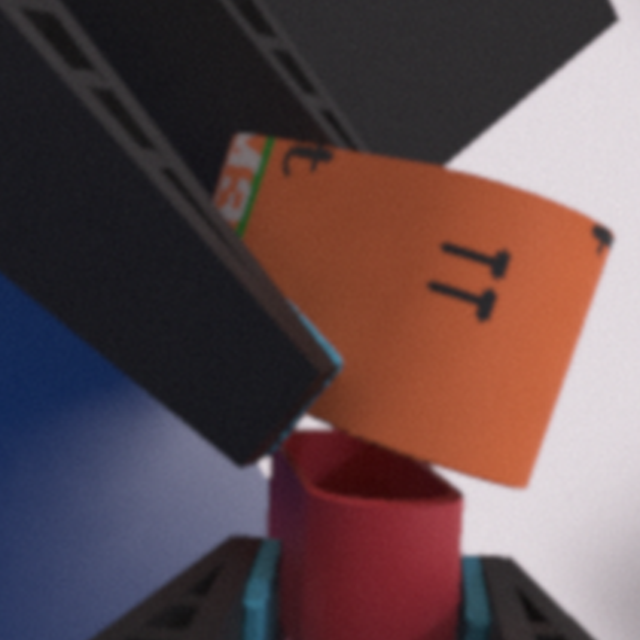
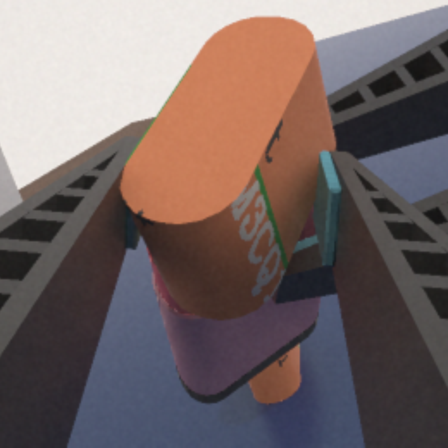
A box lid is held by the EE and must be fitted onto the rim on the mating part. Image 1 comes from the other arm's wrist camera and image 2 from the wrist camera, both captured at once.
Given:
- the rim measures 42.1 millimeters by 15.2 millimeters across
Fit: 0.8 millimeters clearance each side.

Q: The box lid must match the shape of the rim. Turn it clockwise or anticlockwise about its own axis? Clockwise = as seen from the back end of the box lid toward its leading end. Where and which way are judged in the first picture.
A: Clockwise
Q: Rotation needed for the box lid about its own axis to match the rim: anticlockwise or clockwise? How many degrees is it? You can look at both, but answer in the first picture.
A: 32° clockwise
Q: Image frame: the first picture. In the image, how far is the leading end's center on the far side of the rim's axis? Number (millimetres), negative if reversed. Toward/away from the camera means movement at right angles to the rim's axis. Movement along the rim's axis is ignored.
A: -0.6
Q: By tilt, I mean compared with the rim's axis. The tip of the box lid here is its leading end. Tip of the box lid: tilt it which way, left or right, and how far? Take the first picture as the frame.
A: 16° to the right
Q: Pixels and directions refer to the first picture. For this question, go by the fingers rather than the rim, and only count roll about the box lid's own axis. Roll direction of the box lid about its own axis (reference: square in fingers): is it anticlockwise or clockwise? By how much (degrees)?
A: 22° clockwise
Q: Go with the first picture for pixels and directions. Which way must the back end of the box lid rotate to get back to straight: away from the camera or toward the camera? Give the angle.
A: Toward the camera, 6°
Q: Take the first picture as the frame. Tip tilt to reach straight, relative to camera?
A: 6° away from the camera.
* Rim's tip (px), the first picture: (357, 461)
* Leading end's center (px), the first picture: (330, 416)
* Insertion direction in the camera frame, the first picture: [-0.05, 0.99, 0.14]
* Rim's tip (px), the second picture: (245, 202)
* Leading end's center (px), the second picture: (255, 203)
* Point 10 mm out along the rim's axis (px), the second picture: (244, 177)
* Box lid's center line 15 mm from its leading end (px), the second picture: (237, 149)
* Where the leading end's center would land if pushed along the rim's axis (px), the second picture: (255, 215)
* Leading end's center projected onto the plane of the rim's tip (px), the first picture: (328, 460)
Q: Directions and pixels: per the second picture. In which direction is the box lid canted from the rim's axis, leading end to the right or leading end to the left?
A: Right
